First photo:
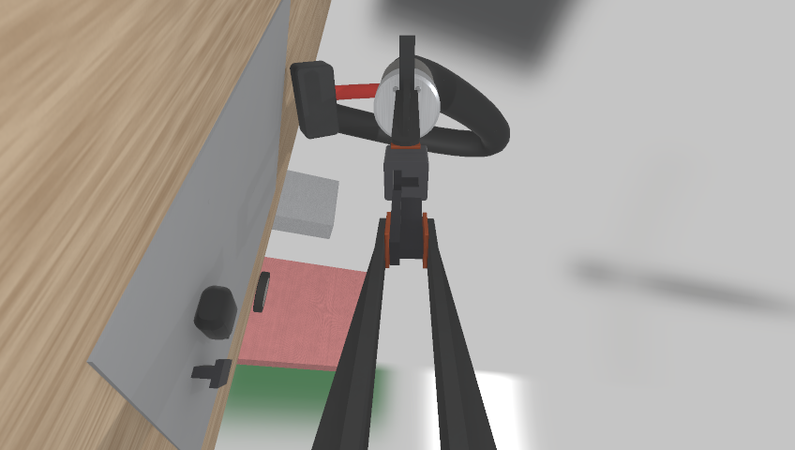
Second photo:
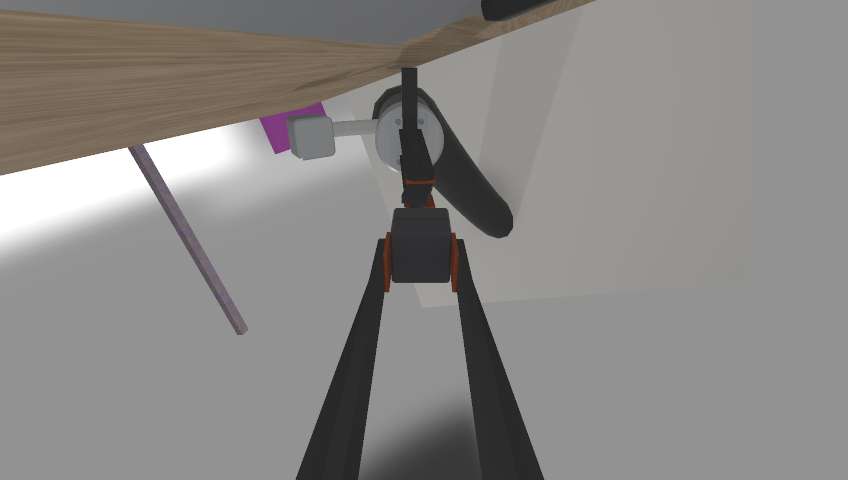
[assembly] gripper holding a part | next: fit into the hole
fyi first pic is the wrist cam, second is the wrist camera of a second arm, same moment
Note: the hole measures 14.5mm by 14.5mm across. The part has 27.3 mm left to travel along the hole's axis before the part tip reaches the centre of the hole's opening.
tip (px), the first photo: [407, 201]
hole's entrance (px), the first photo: [406, 181]
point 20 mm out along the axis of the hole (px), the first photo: [405, 200]
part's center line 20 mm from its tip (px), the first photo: [406, 230]
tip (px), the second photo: [414, 208]
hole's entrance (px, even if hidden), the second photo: [421, 231]
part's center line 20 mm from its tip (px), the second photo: [419, 194]
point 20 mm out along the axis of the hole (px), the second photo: [421, 213]
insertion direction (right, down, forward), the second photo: [0.01, 0.49, -0.87]
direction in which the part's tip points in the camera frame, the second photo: [-0.13, 0.48, -0.87]
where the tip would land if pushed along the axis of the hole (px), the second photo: [413, 233]
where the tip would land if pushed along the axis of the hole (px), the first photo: [407, 176]

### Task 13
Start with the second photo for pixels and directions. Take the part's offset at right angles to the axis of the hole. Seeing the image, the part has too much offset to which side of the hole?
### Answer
The left

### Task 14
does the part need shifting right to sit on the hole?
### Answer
yes
